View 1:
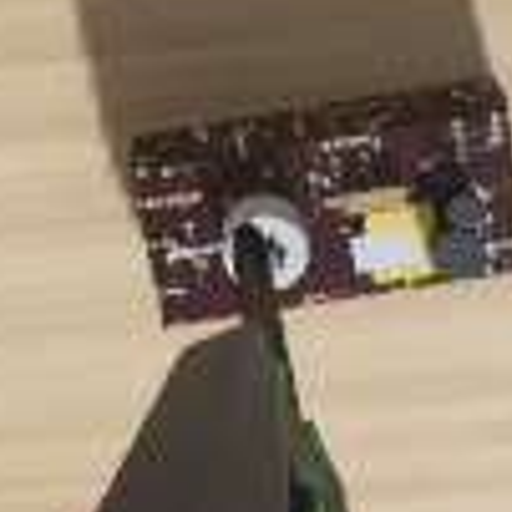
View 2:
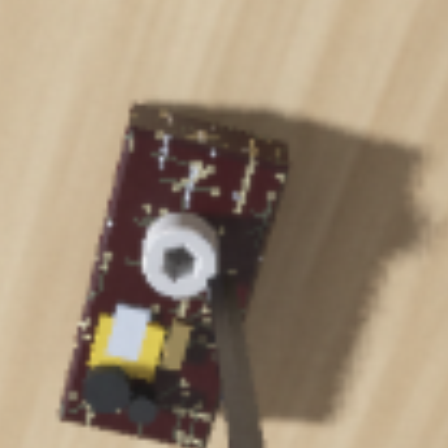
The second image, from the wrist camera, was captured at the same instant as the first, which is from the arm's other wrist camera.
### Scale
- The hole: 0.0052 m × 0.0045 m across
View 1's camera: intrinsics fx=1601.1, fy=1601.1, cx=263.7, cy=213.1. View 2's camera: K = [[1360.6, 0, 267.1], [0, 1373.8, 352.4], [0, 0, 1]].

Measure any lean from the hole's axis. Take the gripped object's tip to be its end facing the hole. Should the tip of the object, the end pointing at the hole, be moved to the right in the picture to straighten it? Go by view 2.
Yes
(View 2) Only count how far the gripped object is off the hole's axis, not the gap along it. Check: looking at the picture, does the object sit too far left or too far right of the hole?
Too far right
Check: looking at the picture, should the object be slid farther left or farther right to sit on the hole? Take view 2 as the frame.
Farther left
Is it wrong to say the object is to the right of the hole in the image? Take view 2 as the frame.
No
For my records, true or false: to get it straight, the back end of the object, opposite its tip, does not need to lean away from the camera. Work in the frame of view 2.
True
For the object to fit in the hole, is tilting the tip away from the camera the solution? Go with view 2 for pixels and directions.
Yes
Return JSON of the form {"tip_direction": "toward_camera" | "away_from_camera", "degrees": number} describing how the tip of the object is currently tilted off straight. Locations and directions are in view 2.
{"tip_direction": "toward_camera", "degrees": 4}
